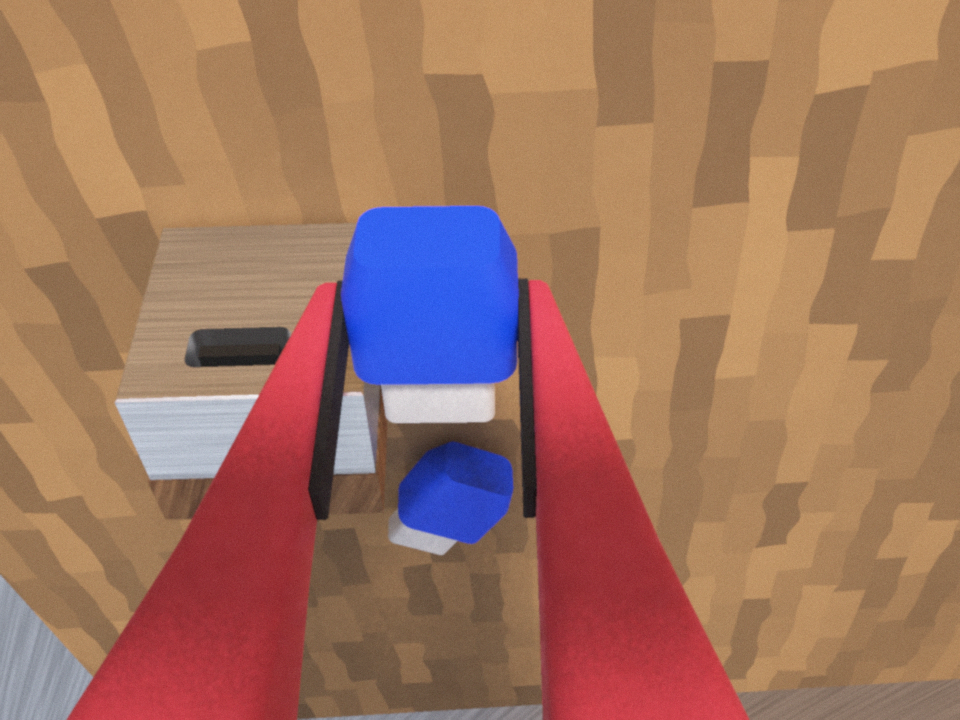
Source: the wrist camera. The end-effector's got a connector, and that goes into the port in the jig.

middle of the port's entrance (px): (238, 346)
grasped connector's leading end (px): (440, 402)
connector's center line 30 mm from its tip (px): (427, 241)
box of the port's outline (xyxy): [182, 326, 291, 367]
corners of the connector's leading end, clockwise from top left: (388, 382), (494, 381), (495, 423), (384, 424)
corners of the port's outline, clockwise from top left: (191, 329), (291, 326), (286, 364), (182, 367)
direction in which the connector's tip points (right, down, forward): [0.02, 0.66, 0.75]
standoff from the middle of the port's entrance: 0.4 cm
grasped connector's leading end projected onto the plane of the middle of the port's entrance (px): (441, 418)

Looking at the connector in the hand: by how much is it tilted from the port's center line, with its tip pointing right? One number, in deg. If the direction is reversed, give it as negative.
0

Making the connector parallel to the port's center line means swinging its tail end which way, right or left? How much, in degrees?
0°

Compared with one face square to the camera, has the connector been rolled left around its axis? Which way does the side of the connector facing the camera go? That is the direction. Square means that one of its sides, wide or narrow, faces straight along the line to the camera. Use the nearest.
yes

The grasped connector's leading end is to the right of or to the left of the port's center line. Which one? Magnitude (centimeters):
right, 2.7 cm

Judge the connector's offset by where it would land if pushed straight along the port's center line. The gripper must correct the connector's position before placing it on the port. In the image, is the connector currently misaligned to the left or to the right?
To the right

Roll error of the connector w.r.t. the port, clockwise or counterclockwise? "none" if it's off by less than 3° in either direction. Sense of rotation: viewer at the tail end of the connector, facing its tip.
none

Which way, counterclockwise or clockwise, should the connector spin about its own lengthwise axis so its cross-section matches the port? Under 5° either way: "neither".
neither

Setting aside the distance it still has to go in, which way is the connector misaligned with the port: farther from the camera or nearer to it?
Nearer
